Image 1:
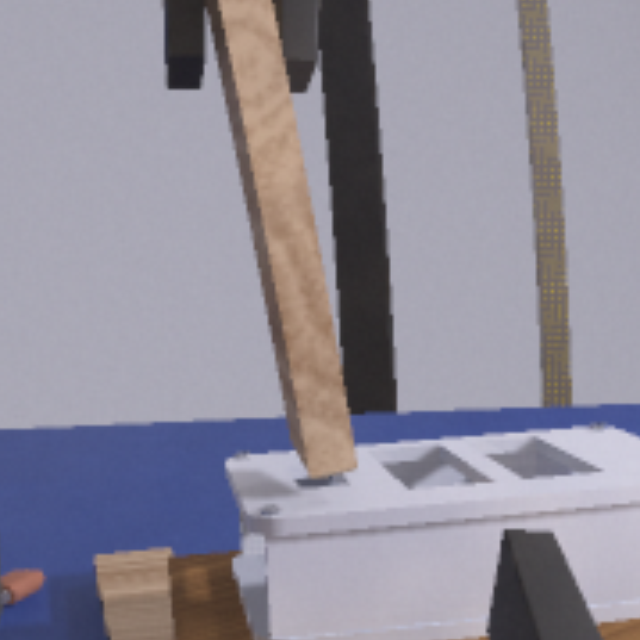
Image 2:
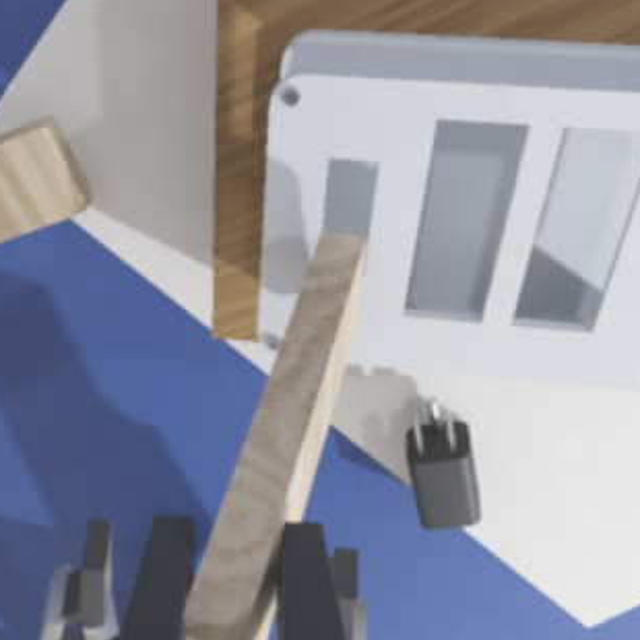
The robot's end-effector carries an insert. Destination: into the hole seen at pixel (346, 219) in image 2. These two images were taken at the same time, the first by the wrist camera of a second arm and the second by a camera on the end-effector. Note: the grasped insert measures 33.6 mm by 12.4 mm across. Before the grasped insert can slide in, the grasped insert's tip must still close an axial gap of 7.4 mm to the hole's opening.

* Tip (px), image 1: (323,457)
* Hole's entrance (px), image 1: (316,474)
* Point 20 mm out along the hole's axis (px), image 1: (312,403)
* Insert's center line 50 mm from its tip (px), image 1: (290,274)
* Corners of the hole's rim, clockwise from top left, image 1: (284,464), (330,461), (351,484), (300,488)
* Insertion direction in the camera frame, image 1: [0.08, 0.98, 0.18]
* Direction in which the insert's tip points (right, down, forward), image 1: [0.20, 0.94, 0.29]
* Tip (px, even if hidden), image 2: (339,282)
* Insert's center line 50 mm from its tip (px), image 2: (301,400)
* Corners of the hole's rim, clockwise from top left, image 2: (328,157), (379,161), (363,276), (316,272)
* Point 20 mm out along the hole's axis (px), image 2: (343,255)
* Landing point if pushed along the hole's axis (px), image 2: (341,269)
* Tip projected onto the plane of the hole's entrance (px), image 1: (325,485)
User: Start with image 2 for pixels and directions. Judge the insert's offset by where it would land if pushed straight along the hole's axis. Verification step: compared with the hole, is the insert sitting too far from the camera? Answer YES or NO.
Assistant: YES
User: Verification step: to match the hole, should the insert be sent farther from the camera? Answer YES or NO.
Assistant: NO
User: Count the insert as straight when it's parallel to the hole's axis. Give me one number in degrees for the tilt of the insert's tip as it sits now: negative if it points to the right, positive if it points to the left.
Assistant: -7°
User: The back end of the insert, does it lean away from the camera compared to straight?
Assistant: Yes
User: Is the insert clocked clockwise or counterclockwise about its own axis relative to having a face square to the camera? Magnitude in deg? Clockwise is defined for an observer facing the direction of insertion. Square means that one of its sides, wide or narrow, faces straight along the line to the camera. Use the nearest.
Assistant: Counterclockwise, 10°
